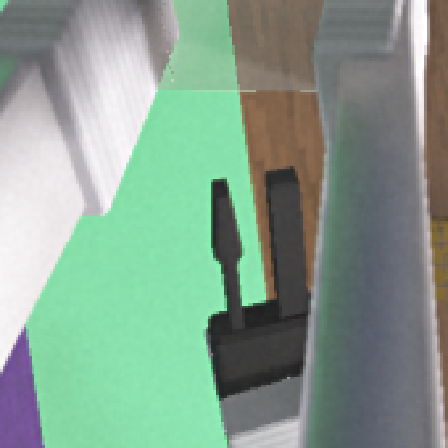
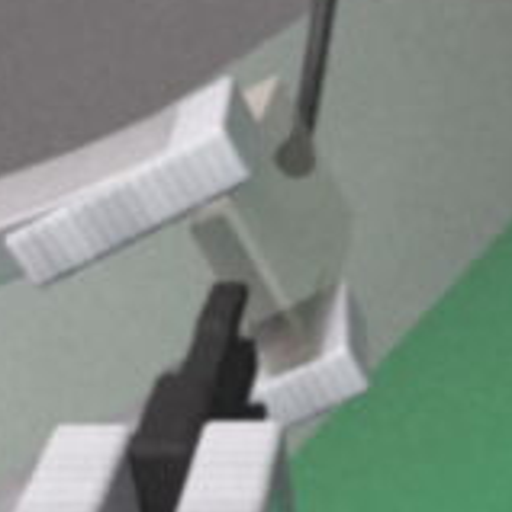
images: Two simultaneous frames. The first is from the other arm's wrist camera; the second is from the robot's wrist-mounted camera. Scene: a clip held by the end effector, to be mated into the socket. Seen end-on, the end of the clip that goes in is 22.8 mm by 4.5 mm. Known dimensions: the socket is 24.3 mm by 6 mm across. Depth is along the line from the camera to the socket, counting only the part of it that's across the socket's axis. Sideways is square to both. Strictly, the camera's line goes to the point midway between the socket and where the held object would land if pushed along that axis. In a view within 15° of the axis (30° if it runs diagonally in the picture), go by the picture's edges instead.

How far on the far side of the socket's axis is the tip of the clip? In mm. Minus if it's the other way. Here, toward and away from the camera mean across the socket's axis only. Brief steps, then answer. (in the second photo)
The second photo: tip at [241, 351], socket at [248, 292]
The first photo: tip at [281, 175], socket at [262, 73]
Let g be the gap along the axis, d the offset away from the second photo's camera, and s the offset to the right in the second photo
s ≈ 1.6 mm
In the second photo it looks 7.5 mm out along the axis: 0.47 g + 0.89 d - 0.01 s = 7.5
In the first photo it looks 15.5 mm out along the axis: 0.84 g + 0.28 d - 0.46 s = 15.5
Solving: g = 20.0 mm, d = -2.1 mm
Final answer: -2.1

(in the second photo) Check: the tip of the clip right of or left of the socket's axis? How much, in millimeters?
1.6 mm right

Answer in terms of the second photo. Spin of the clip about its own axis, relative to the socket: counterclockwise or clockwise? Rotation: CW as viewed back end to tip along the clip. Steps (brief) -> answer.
Across its tip, its midline runs from [224, 351] to [257, 351]
Matched to the socket, that would run from [226, 357] to [255, 345]
So it's rolled about 23° clockwise
Final answer: Clockwise
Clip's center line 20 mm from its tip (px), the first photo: [290, 277]
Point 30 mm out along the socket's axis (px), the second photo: [212, 397]
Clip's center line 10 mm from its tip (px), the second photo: [228, 391]
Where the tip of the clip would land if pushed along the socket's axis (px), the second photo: [262, 285]
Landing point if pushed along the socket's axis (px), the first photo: [267, 64]
